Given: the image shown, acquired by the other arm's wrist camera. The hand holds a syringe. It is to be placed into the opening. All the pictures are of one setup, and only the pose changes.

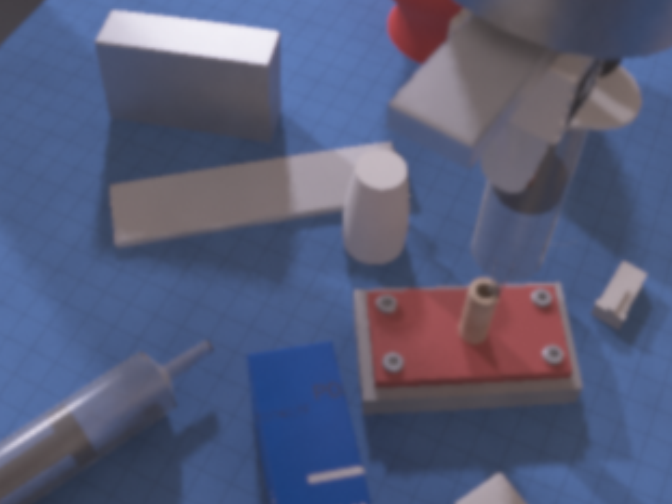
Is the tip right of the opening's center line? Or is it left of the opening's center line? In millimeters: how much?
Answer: 2.8 mm right

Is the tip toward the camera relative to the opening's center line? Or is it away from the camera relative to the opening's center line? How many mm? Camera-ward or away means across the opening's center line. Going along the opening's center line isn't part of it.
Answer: 1.2 mm away

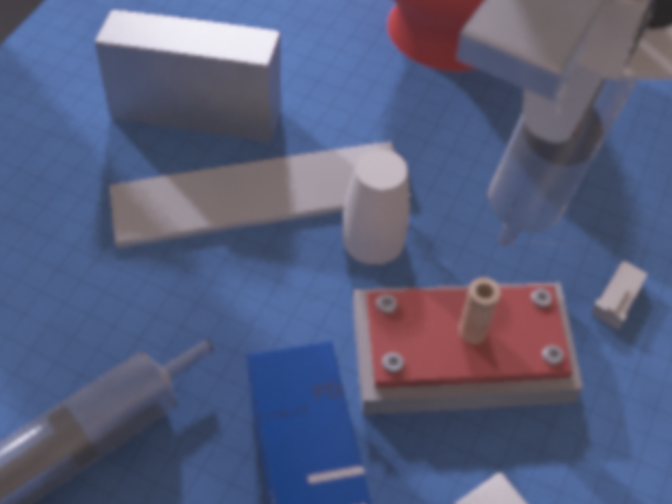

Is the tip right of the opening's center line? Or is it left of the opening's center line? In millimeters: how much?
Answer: 1.5 mm right

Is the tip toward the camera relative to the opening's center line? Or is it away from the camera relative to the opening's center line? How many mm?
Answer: 5.4 mm away

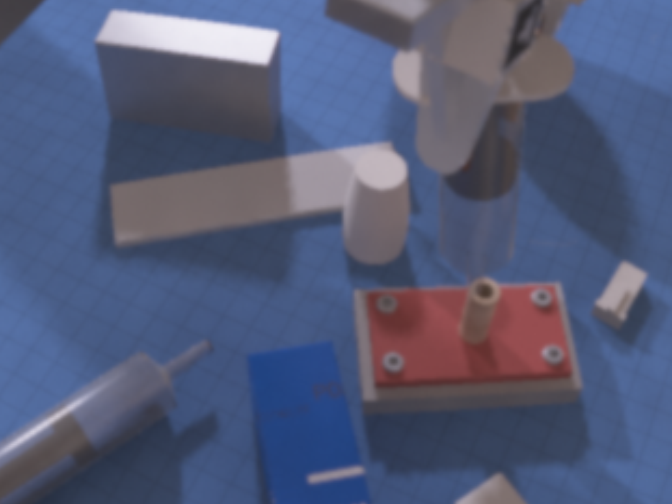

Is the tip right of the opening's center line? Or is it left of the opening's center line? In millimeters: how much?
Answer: 2.8 mm left

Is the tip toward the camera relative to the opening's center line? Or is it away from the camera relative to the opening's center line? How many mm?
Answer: 3.2 mm toward

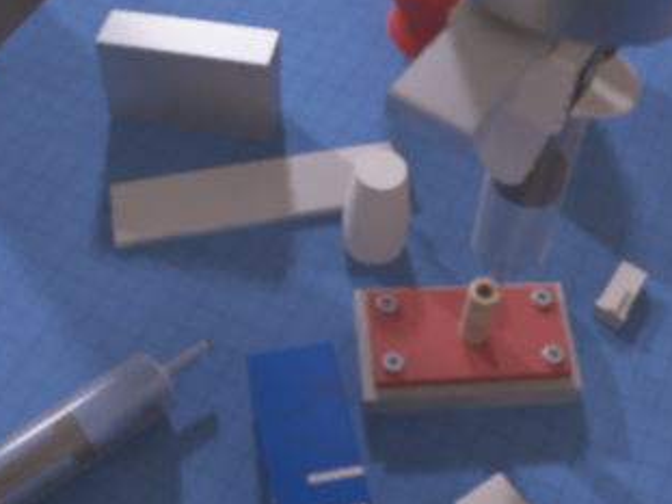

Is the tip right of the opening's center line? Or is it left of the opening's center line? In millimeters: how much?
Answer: 2.9 mm right

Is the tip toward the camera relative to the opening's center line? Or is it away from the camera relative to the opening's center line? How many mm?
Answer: 0.0 mm

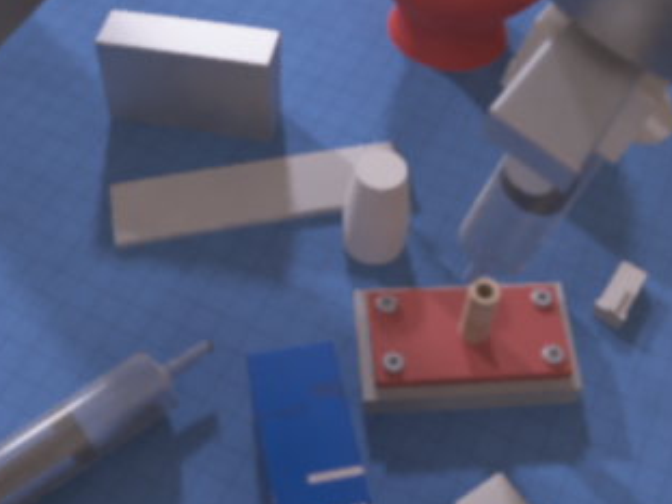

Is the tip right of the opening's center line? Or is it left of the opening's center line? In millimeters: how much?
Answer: 4.5 mm left

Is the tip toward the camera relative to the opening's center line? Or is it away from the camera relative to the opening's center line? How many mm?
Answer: 2.5 mm toward

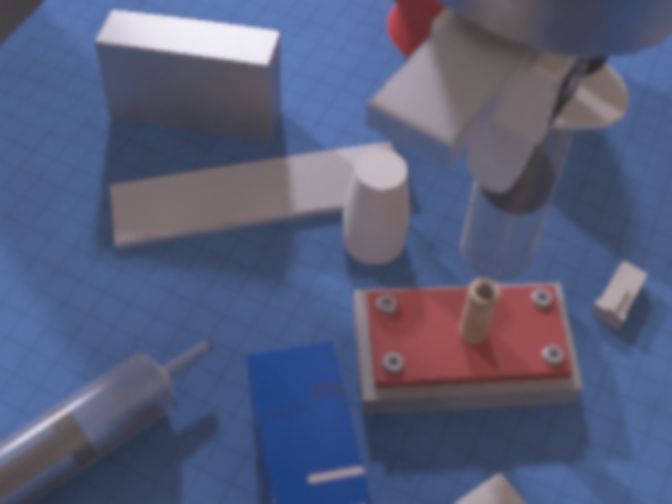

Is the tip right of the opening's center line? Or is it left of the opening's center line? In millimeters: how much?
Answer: 0.0 mm

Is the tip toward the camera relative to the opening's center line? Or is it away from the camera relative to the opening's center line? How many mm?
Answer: 0.0 mm

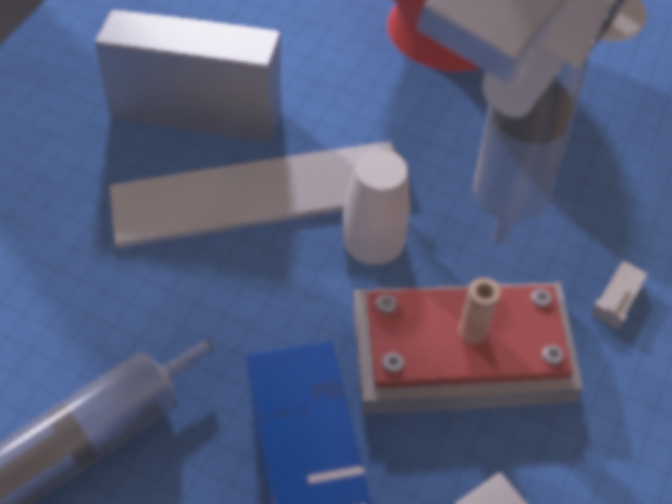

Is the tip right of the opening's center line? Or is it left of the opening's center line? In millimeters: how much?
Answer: 0.1 mm right

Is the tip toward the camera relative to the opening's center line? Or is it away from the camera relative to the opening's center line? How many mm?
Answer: 4.2 mm away
